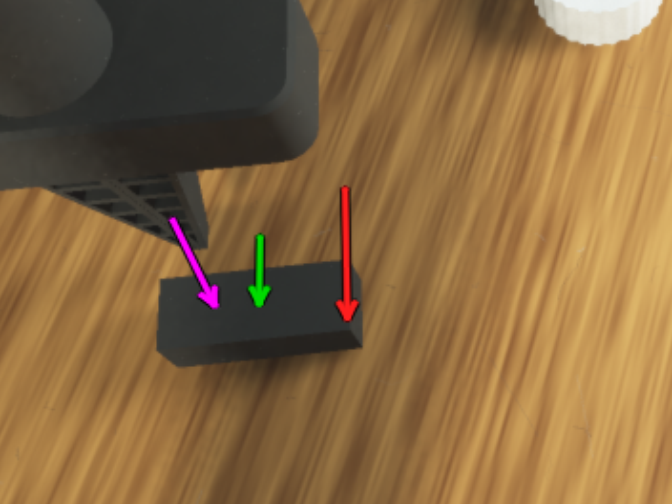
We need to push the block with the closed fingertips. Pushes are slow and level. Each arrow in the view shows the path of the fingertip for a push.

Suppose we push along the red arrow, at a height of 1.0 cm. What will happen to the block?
It slides, and turns clockwise by about 30° (seen from above).
